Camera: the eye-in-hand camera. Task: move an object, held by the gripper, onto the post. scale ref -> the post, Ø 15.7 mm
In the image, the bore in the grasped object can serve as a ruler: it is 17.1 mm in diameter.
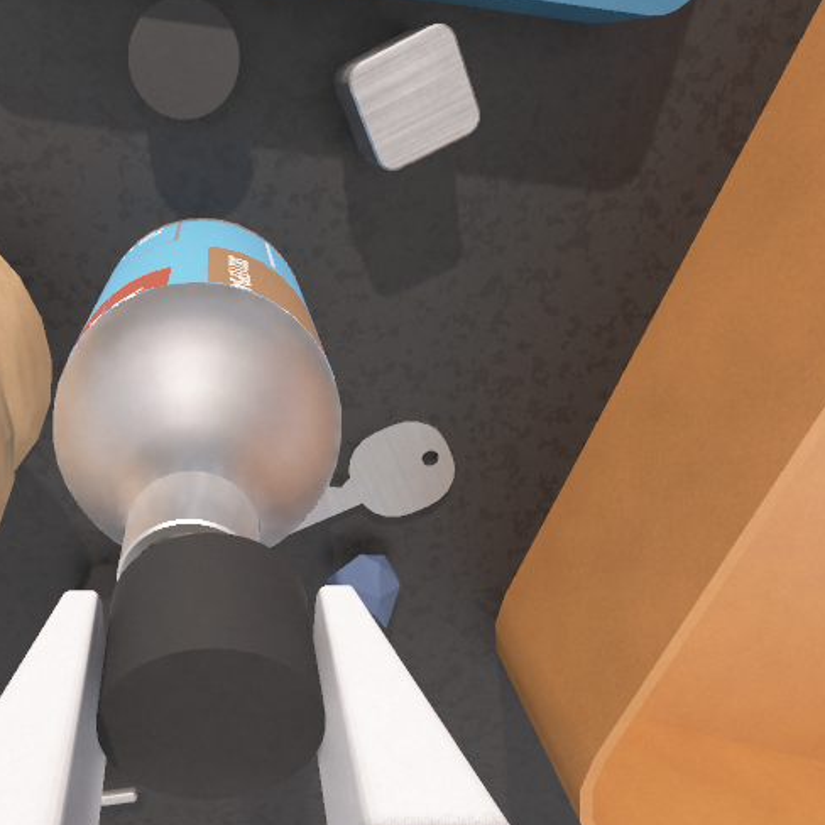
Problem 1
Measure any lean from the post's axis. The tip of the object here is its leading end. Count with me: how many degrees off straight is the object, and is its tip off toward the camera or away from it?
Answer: 7 degrees, toward the camera.
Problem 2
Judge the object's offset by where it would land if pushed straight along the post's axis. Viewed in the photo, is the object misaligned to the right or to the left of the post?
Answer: Right
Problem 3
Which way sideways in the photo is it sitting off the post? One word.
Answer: right
